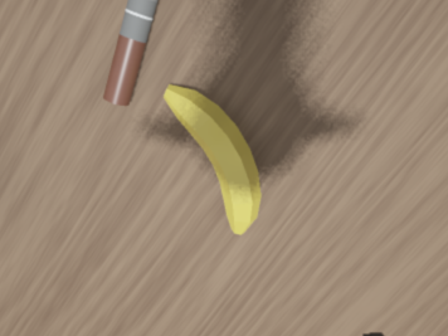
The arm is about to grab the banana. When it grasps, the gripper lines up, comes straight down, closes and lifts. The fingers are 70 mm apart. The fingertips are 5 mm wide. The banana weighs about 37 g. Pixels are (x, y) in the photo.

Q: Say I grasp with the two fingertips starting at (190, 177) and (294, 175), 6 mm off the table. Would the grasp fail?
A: No.
